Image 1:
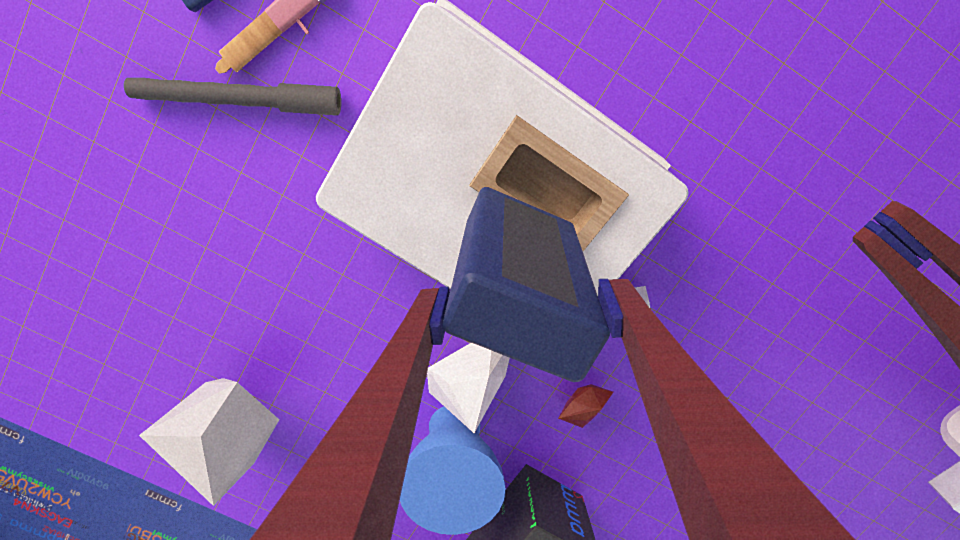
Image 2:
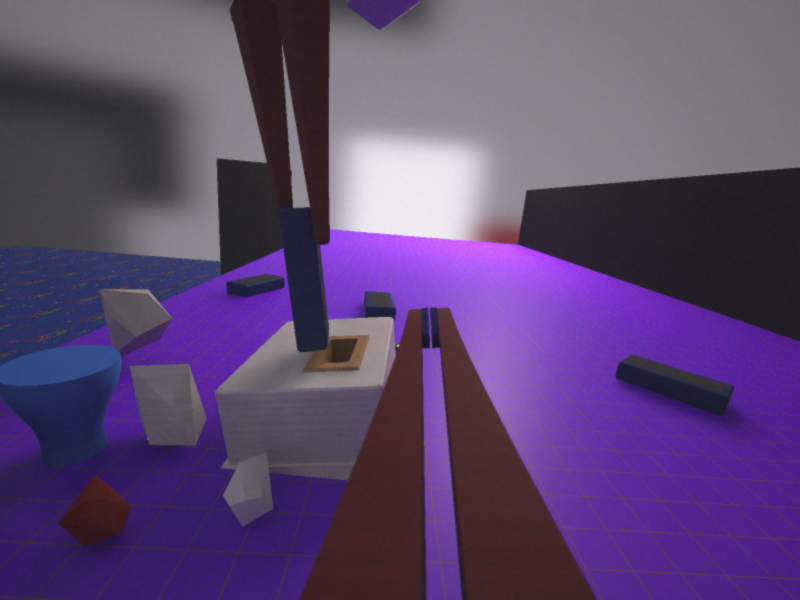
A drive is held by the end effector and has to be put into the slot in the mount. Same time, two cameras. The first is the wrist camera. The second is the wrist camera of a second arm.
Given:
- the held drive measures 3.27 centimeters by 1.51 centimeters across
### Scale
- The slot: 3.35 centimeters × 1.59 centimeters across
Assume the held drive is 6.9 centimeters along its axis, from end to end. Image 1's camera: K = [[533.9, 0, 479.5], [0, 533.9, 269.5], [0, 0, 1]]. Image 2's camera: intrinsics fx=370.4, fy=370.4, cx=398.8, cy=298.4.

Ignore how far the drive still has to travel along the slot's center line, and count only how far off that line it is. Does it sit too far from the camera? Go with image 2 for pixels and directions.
Yes.
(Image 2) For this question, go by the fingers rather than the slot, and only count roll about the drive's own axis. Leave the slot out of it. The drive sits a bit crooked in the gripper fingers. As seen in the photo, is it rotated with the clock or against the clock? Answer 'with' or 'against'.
with
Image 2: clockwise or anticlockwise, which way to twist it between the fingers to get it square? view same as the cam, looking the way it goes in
anticlockwise
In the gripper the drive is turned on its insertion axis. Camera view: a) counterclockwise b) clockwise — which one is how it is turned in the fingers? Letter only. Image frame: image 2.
b
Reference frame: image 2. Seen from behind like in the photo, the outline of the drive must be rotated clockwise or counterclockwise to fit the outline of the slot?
clockwise
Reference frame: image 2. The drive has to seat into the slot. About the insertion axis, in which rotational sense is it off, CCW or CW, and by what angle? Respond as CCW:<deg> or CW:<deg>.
CCW:11
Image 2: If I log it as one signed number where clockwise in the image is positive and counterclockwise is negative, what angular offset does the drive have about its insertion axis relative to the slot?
-11°
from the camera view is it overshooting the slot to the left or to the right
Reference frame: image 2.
to the left
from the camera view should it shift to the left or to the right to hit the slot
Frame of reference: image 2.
to the right
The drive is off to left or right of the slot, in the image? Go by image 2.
Left
